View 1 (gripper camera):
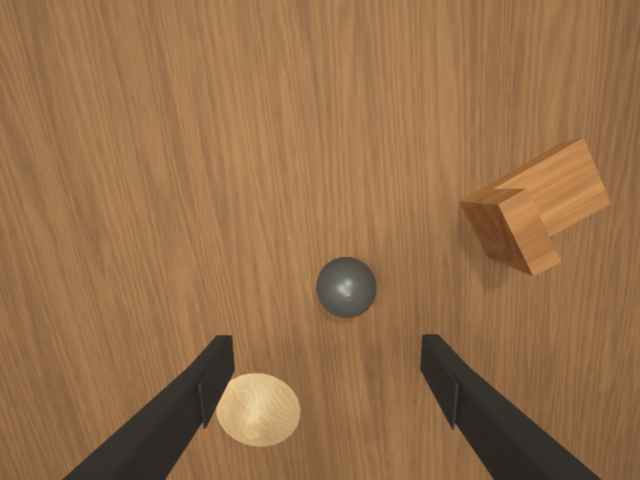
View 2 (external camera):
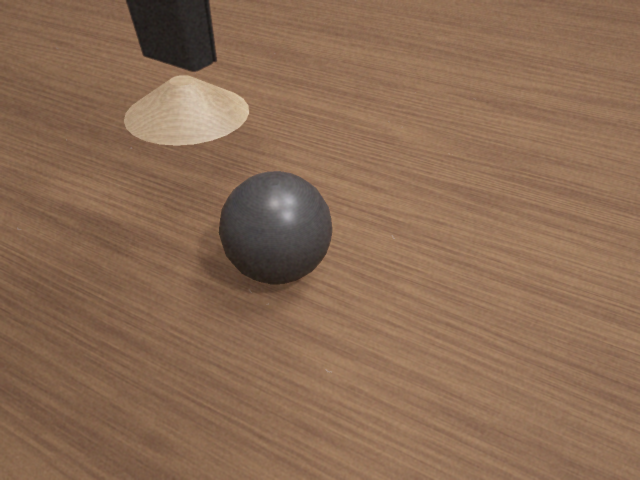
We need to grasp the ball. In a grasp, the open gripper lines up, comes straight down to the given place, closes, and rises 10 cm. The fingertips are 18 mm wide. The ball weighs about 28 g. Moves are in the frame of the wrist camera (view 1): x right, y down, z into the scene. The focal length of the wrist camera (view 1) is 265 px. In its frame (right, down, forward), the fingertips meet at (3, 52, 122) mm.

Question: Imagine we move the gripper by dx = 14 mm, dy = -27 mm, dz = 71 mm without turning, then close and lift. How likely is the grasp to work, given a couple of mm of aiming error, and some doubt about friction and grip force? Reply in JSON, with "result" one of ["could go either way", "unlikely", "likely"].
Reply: {"result": "likely"}
